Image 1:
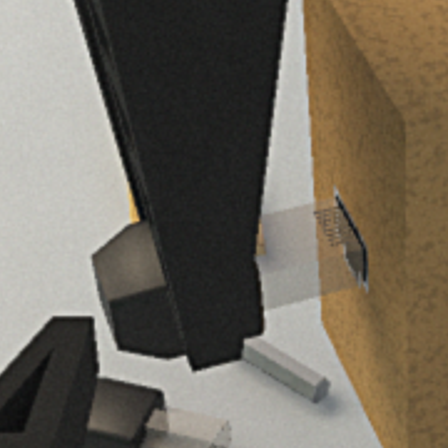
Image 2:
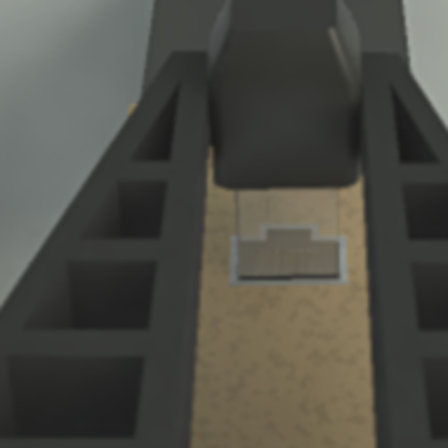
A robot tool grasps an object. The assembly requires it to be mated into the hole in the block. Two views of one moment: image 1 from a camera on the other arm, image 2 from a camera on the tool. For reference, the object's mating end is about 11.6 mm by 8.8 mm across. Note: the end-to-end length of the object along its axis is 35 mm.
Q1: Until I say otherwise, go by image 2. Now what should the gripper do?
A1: It's lined up and straight, so guide it straight in.
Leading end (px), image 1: (350, 240)
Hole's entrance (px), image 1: (351, 238)
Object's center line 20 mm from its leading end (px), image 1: (211, 275)
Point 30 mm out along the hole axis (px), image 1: (139, 292)
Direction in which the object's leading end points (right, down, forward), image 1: [0.94, -0.26, 0.24]
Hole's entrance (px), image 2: (288, 260)
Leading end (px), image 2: (288, 258)
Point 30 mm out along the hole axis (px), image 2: (285, 47)
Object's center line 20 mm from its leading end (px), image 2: (285, 120)
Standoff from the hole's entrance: 0.2 mm
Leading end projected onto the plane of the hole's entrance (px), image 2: (288, 259)
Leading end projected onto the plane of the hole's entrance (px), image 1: (351, 240)
